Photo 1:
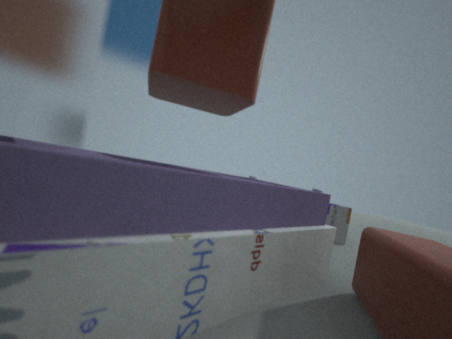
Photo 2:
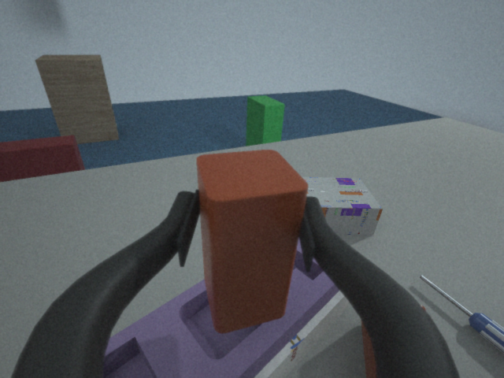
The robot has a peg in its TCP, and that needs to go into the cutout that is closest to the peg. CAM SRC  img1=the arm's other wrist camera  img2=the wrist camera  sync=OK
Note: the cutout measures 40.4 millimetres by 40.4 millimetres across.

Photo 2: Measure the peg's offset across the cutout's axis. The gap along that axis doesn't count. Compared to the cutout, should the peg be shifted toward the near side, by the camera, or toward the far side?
Toward the far side, 7.4 mm.
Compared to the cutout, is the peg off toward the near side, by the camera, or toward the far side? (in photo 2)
Toward the near side, 7.4 mm.
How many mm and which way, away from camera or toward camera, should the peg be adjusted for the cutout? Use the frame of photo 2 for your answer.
7.4 mm away from the camera.
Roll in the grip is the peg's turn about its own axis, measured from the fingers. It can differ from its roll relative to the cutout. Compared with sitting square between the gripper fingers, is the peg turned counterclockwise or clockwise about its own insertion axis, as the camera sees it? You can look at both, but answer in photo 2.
Counterclockwise
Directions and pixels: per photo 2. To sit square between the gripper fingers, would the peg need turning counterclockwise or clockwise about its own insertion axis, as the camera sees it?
Clockwise
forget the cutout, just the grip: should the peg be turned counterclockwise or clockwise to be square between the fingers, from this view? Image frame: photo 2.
clockwise
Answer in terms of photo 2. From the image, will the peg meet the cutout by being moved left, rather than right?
Yes
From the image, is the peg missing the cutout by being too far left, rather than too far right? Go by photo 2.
No
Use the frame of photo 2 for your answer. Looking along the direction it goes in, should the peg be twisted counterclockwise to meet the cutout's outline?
Yes.
